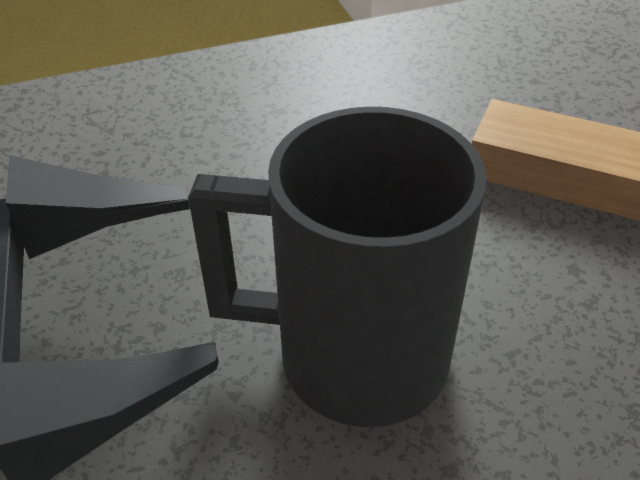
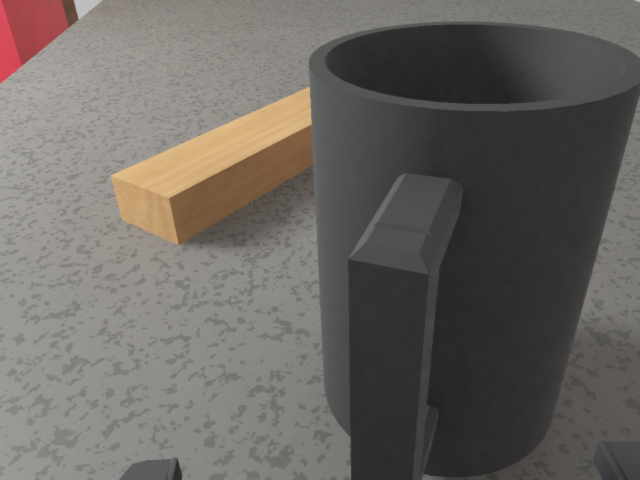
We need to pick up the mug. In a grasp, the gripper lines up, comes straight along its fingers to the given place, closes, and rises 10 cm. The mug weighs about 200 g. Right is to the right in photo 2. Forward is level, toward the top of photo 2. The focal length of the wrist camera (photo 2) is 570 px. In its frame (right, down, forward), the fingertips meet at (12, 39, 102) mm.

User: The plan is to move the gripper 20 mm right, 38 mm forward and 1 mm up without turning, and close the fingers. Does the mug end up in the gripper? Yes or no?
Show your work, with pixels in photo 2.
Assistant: Open fingertips: (298, 320) and (617, 307)
Their height above the table: 44 mm
Way in: clear.
The fingers overlap it by 37 mm from their tips.
Width at the pads: 12 mm
Once gripped, the pads press on it head-on.
Weight: about 200 g
Center of mass: (442, 276)
The pads can hold that.
Answer: Yes
